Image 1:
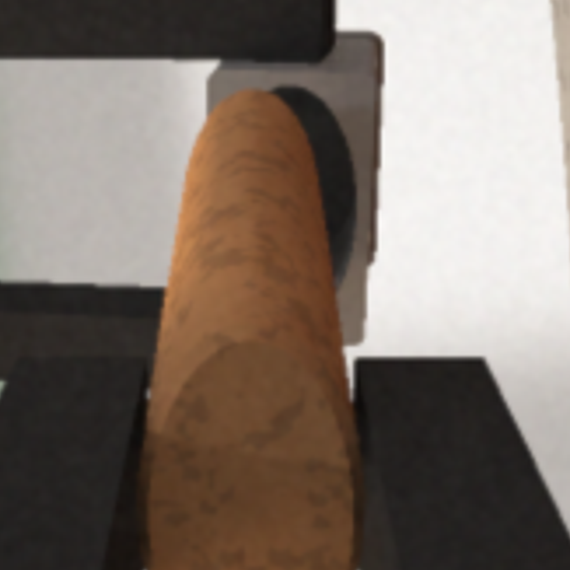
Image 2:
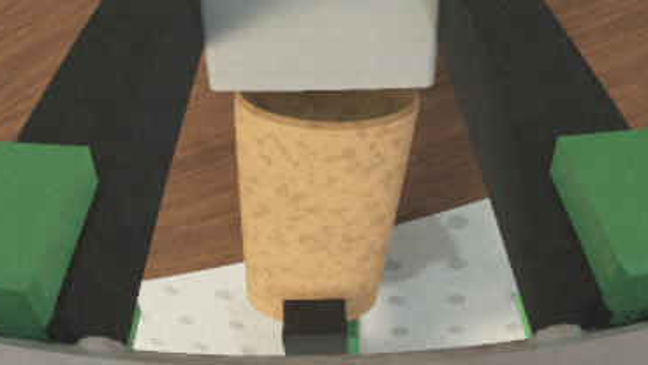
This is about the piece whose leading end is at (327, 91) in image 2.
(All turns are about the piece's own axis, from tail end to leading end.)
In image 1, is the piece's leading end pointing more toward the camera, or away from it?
away
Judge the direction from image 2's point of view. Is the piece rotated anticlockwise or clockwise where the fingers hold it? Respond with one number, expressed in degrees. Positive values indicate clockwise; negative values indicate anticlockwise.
0
